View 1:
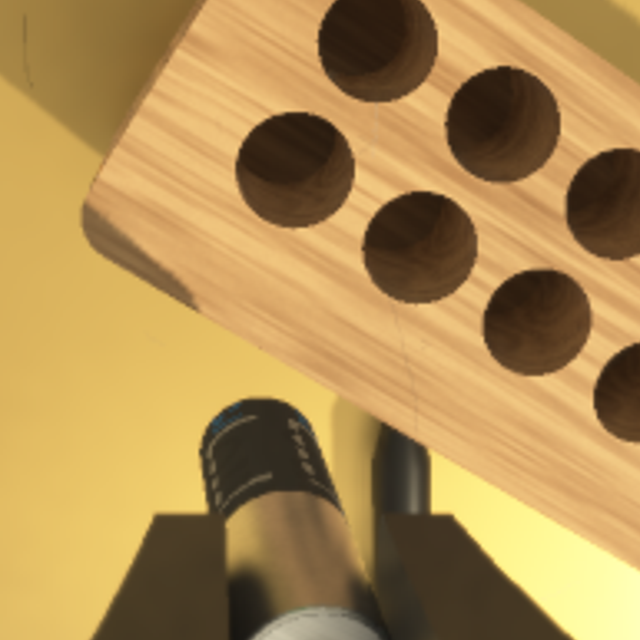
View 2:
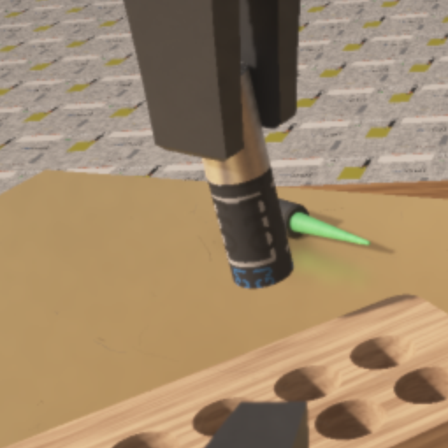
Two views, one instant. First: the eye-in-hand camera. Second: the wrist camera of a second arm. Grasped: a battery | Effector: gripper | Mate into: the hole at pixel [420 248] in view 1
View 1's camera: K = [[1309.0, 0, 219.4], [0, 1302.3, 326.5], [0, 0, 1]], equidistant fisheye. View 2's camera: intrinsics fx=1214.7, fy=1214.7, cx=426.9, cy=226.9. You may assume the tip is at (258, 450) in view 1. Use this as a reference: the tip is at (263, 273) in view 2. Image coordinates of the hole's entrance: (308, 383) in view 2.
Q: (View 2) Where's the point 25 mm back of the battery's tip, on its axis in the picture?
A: (240, 177)
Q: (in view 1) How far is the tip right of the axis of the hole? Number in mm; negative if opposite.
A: -26.1
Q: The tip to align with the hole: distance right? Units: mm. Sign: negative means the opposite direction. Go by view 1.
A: 26.1
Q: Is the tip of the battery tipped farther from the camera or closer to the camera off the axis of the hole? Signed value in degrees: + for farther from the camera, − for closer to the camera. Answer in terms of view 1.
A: -1
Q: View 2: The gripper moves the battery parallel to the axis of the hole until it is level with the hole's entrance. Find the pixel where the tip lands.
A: (273, 326)
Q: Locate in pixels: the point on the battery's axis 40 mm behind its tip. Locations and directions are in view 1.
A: (302, 618)
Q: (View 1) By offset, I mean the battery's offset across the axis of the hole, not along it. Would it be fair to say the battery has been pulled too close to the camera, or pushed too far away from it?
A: pushed
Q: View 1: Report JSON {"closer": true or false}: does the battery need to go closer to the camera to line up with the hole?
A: {"closer": true}
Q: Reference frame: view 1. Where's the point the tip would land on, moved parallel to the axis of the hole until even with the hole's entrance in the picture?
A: (255, 408)
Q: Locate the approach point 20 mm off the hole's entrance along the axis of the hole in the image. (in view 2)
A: (293, 300)
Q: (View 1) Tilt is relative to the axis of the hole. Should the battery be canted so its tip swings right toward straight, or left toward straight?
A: Right
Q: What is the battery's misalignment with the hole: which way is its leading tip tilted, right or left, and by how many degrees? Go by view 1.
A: Left, 4 degrees
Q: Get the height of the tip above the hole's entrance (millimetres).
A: 13.8 mm
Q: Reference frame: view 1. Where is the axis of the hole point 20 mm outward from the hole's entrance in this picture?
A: (446, 293)
